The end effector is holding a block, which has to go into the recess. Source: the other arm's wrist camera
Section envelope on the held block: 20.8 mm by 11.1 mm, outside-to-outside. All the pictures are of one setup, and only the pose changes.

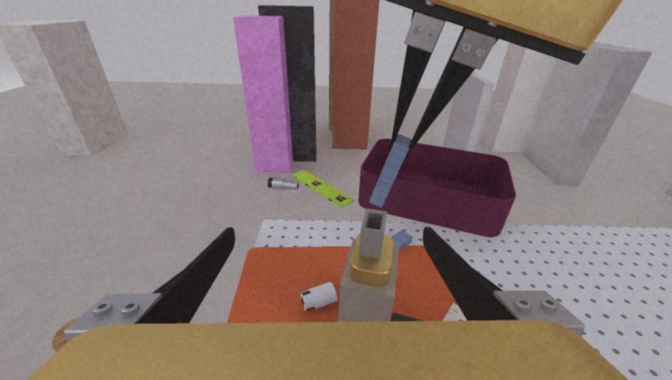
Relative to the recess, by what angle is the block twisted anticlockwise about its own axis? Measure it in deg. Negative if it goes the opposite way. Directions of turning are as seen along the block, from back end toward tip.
-5
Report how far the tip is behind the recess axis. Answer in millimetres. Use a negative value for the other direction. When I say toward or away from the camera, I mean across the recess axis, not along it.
5
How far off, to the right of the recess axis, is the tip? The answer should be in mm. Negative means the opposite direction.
0

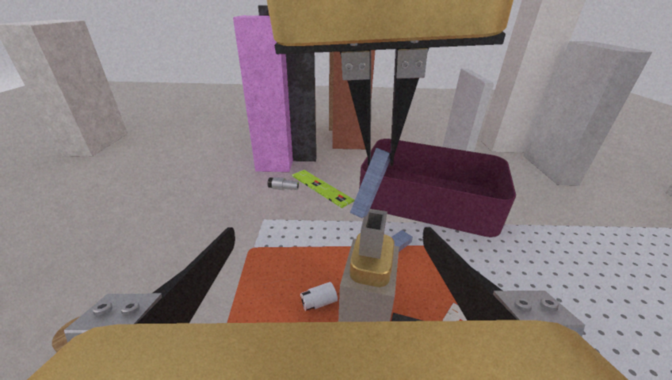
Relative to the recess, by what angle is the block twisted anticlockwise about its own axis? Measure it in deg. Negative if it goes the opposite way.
-9
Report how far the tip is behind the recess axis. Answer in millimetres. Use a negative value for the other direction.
-6
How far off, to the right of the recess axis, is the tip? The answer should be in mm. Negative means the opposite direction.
-14

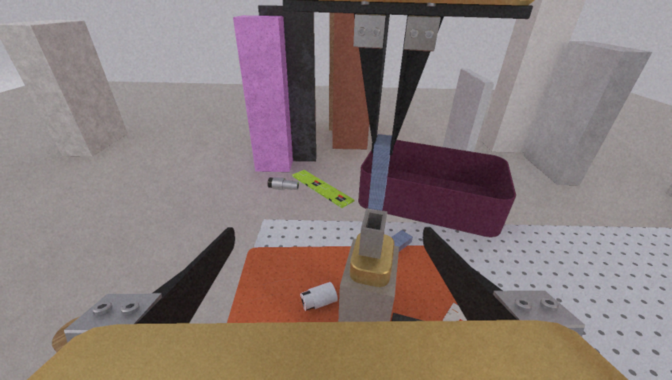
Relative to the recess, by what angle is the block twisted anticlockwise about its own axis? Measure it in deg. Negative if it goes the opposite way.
0
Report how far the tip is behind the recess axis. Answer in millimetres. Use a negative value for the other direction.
0
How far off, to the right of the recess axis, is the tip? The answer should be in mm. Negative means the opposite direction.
0

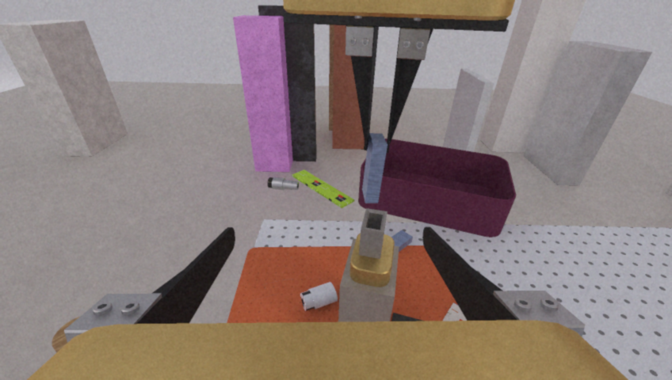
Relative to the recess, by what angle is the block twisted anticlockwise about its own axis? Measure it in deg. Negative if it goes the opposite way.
16
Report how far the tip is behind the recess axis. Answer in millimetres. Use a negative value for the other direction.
18
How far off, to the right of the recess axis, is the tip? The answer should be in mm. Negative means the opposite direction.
-6

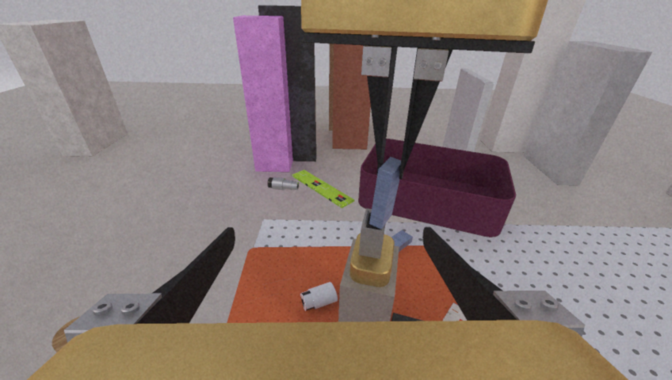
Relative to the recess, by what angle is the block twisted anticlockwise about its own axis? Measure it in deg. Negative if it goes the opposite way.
-18
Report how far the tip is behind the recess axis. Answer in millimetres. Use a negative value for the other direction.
0
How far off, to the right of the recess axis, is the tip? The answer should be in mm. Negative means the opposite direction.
5

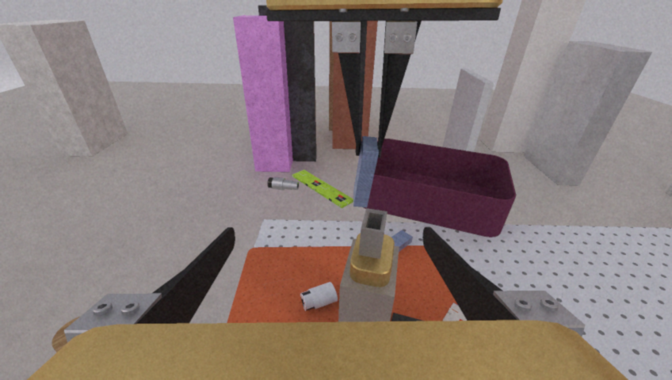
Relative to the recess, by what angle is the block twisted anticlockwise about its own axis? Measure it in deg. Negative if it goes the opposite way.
11
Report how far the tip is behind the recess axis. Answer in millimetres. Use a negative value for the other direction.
8
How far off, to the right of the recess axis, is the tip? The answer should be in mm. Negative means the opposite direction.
-14

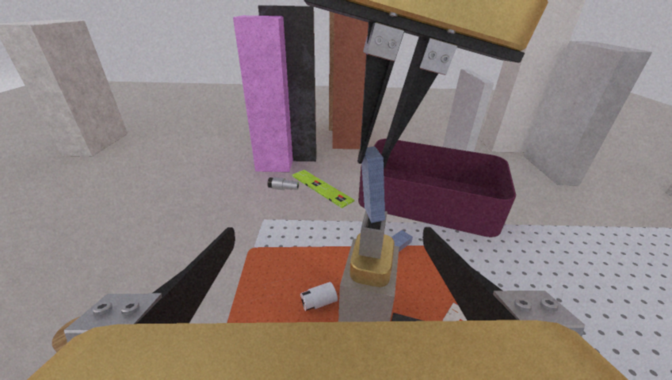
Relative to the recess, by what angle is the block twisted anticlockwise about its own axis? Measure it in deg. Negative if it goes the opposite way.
23
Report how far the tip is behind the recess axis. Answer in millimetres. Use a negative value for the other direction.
-6
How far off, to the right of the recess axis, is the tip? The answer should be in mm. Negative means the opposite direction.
-1

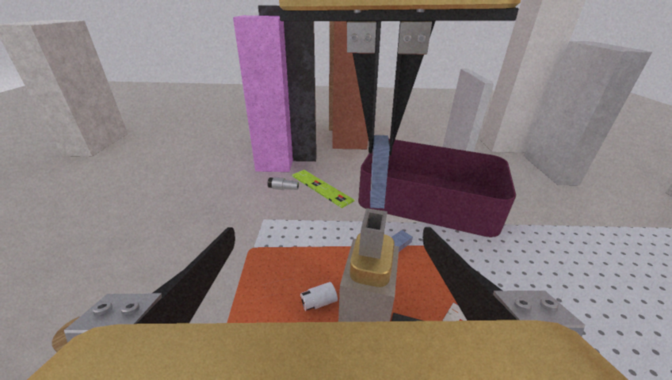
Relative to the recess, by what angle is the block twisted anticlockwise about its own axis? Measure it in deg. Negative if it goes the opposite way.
8
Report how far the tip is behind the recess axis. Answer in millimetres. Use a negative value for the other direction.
7
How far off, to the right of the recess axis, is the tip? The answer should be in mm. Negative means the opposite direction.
0
